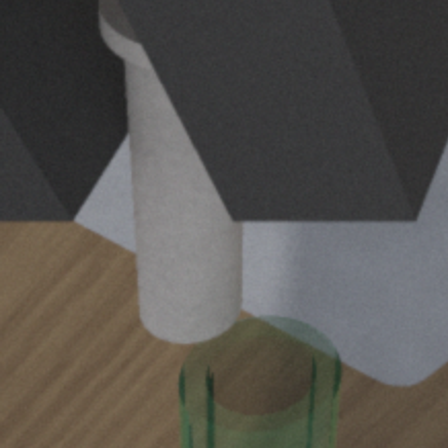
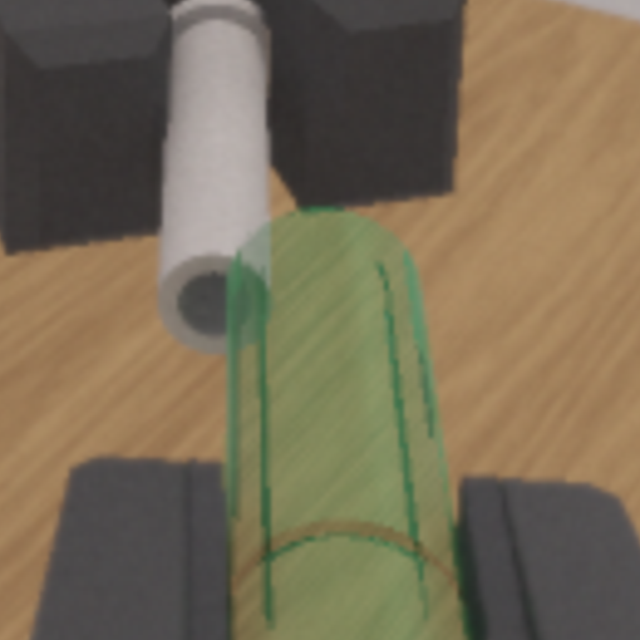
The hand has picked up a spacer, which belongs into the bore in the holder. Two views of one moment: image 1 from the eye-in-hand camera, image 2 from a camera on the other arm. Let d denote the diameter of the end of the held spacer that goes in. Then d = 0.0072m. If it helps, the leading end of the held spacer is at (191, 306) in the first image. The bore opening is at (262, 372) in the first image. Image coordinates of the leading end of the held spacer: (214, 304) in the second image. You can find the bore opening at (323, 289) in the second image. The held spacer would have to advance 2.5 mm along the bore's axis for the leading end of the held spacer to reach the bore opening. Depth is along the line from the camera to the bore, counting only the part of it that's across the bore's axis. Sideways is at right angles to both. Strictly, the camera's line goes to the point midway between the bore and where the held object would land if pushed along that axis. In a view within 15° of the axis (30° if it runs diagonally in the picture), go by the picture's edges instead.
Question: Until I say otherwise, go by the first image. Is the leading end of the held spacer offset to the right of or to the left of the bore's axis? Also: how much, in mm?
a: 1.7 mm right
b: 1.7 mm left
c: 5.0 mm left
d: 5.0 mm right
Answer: c
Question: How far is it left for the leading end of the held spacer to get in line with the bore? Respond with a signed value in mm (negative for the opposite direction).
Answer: -5.0
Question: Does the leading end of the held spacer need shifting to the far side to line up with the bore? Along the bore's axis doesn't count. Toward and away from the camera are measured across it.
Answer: no
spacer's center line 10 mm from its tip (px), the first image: (189, 226)
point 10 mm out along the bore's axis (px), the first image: (264, 297)
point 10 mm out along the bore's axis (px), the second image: (317, 200)
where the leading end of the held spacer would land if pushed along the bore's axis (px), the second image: (214, 328)
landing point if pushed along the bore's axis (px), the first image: (191, 324)
